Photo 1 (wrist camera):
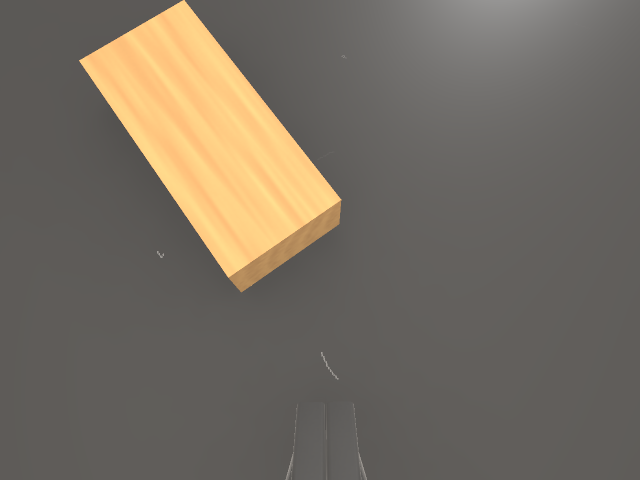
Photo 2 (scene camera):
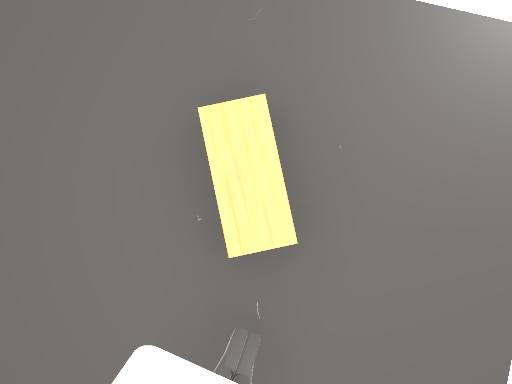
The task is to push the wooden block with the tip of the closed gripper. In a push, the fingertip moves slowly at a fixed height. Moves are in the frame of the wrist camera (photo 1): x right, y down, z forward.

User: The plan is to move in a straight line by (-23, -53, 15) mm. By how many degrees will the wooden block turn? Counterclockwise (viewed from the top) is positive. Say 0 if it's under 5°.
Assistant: 0

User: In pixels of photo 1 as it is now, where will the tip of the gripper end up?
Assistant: (233, 195)

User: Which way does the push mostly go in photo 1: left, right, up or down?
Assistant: up

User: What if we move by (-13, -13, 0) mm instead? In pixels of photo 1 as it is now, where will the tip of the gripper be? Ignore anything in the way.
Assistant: (266, 367)
